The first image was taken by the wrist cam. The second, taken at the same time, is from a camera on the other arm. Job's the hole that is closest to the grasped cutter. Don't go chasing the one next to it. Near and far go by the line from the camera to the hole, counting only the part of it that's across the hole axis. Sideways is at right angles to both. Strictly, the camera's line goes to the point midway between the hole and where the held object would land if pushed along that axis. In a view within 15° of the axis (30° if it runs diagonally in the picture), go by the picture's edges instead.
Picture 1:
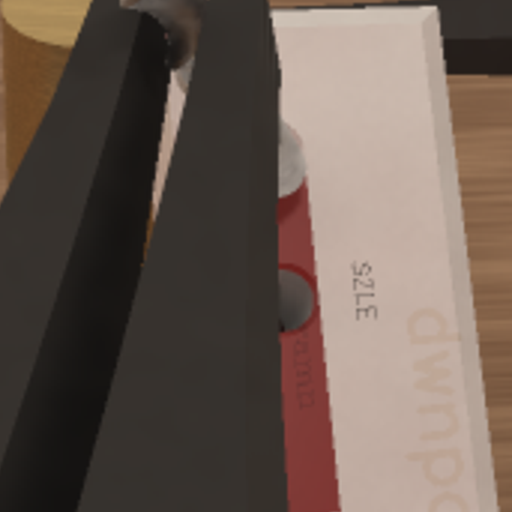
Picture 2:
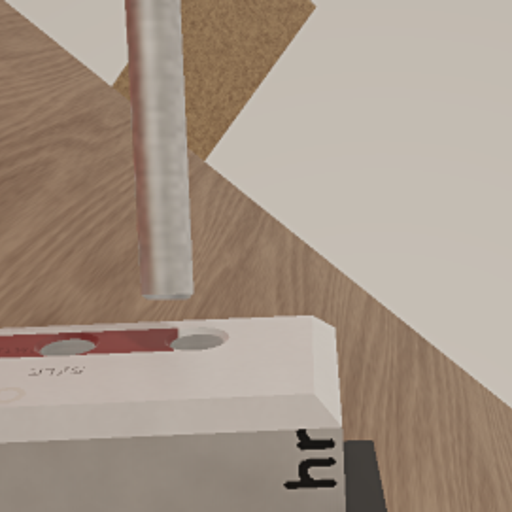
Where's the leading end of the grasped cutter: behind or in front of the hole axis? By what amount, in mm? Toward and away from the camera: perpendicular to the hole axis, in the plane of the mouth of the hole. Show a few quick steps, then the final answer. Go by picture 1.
Picture 1: leading end at (277, 169), hole at (268, 154)
Picture 2: leading end at (167, 299), hole at (196, 338)
Let g be the gap along the axis, d the offset away from picture 1's camera, and s the offset to the right in picture 1
s ≈ 1.1 mm
In picture 1 it looks -0.7 mm out along the axis: 0.3 g + 0.96 d - 0.01 s = -0.7
In picture 2 it looks 3.4 mm out along the axis: 0.94 g - 0.23 d - 0.27 s = 3.4
Solving: g = 3.5 mm, d = -1.8 mm
Answer: 1.8 mm in front

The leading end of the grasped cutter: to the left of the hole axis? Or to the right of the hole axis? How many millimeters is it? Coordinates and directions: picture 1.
1.1 mm right

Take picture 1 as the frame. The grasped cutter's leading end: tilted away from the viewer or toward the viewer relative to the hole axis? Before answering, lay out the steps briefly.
Leading end at (277, 169)
30 mm back along its center line: (191, 37)
If it were straight, that would be at (359, 38)
The difference has a component of 76.5 px toward the viewer
At about 16.71 px/mm, that's 76.5 / 16.71 = 4.6 mm
Its rear end leans asin(4.6 / 30) = 9° that way, so its leading end points away from the viewer
Answer: away

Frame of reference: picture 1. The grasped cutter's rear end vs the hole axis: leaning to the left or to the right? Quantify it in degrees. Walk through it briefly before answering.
Leading end at (277, 169)
30 mm back along its center line: (191, 37)
If it were straight, that would be at (359, 38)
The difference has a component of 143.2 px to the left
At about 18.12 px/mm, that's 143.2 / 18.12 = 7.9 mm
Its rear end leans asin(7.9 / 30) = 15° that way, so its leading end points to the right
Answer: 15° left
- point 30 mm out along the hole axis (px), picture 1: (346, 23)
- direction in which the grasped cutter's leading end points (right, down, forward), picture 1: [-0.03, 0.26, 0.97]
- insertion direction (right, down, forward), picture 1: [-0.33, 0.26, 0.91]
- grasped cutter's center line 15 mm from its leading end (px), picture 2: (157, 106)
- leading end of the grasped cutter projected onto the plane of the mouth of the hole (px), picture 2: (172, 339)
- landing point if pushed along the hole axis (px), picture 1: (269, 181)
